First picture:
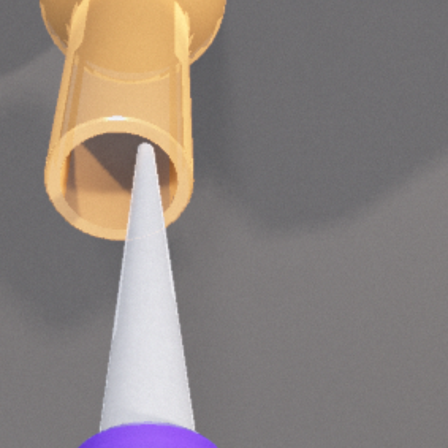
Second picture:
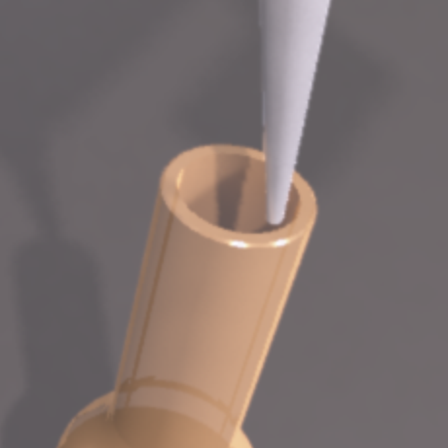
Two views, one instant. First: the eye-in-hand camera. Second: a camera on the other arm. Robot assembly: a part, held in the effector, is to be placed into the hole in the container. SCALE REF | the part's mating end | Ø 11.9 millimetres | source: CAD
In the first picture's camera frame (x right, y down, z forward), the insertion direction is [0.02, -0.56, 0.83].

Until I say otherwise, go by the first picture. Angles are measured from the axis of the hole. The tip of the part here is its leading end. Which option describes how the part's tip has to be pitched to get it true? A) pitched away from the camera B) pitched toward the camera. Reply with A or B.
A
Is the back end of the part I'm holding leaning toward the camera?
No.
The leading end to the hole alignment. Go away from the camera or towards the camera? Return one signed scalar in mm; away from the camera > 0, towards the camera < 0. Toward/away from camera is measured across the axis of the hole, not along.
7.5
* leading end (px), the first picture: (145, 149)
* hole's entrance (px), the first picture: (118, 182)
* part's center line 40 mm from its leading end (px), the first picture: (146, 364)
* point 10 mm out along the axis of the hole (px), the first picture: (116, 219)
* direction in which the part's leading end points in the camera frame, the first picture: [0.00, -0.70, 0.71]
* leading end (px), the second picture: (274, 219)
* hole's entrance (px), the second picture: (239, 192)
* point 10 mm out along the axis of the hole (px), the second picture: (254, 139)
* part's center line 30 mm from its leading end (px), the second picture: (291, 32)
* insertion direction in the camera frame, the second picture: [-0.10, 0.69, 0.72]
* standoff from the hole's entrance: 1.5 mm
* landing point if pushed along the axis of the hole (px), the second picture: (271, 226)
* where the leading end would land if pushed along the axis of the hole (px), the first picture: (145, 143)
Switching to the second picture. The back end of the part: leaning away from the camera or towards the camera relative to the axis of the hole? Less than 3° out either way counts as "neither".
neither
